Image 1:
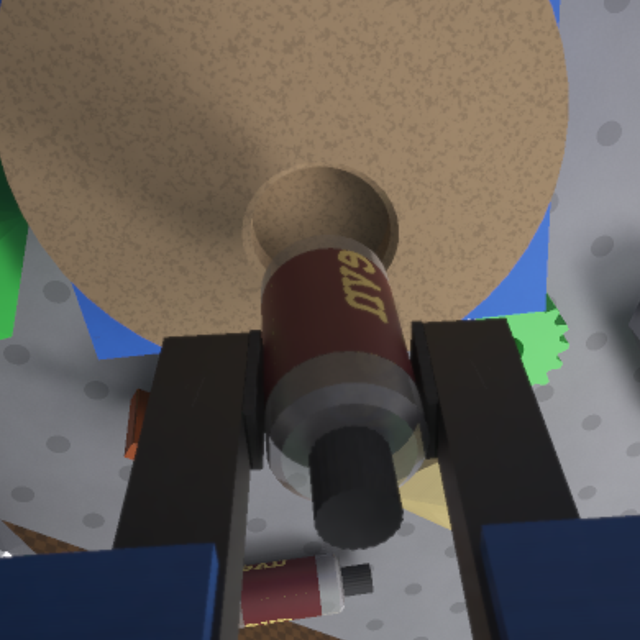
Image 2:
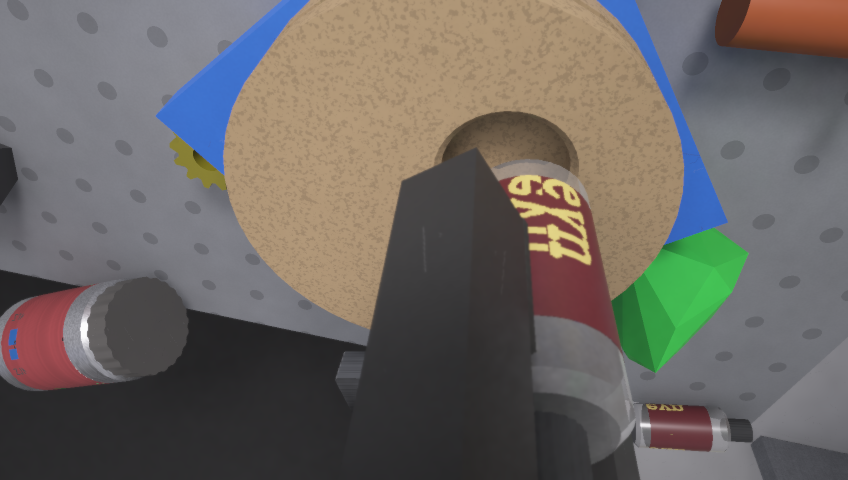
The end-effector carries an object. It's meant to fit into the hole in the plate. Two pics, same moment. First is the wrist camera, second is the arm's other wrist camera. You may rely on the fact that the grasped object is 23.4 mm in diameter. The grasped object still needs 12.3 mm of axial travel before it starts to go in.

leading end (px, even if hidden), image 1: (324, 286)
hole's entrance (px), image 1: (321, 236)
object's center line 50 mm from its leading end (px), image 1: (352, 474)
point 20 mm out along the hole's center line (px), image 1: (323, 289)
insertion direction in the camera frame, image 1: [-0.06, -0.60, 0.80]
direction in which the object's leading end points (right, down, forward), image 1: [-0.12, -0.60, 0.79]
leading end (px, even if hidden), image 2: (524, 205)
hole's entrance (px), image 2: (504, 175)
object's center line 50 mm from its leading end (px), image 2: (539, 463)
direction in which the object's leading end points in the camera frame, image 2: [0.11, -0.66, 0.74]
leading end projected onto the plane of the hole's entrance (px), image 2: (521, 167)
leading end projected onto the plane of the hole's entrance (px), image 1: (323, 254)
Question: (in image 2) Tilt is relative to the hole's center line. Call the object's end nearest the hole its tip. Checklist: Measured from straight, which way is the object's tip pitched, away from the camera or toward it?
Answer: The tip is pitched 3° away from the camera.
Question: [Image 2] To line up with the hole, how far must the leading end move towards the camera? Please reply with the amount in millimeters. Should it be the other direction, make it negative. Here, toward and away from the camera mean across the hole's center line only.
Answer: -1.7
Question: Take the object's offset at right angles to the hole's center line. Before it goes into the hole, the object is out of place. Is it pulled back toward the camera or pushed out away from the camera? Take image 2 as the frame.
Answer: Pulled back
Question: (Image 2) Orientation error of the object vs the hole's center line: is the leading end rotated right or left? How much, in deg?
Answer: right, 1 degree
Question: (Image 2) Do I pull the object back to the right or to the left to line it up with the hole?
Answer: left
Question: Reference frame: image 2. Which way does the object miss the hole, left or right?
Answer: right
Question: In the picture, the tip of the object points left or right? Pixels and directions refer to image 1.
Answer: left
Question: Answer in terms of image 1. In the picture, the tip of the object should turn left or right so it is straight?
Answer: right
